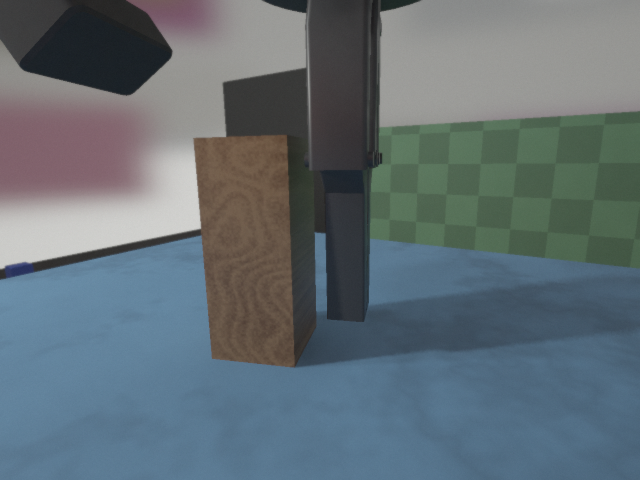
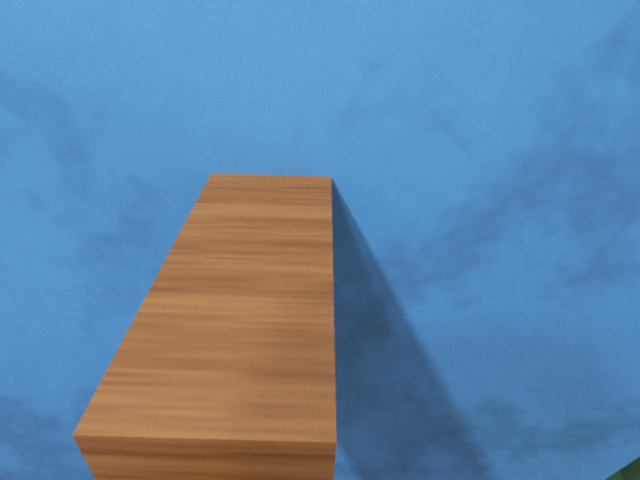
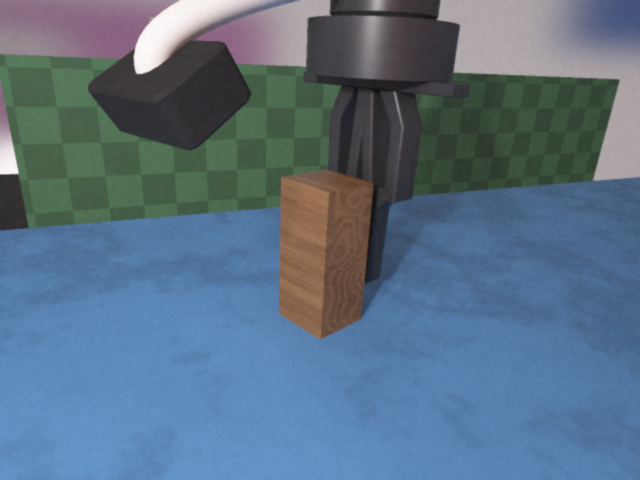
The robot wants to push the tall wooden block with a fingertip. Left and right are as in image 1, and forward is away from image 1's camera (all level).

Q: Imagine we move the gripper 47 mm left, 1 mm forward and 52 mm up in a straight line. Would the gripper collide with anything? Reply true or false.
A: true
